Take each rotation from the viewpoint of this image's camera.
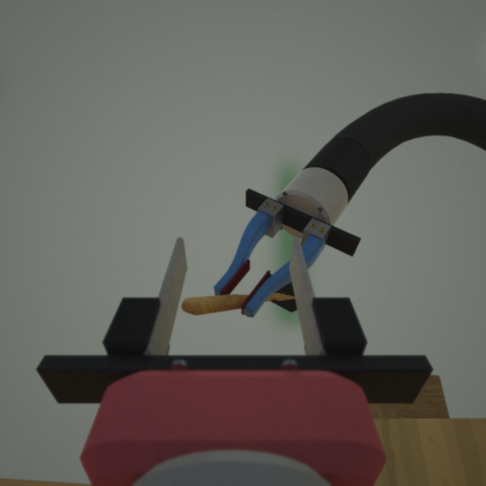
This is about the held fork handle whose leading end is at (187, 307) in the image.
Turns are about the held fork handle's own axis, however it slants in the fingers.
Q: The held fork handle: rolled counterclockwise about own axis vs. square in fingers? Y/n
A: yes
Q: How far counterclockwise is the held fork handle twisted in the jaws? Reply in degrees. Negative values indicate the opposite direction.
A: 18
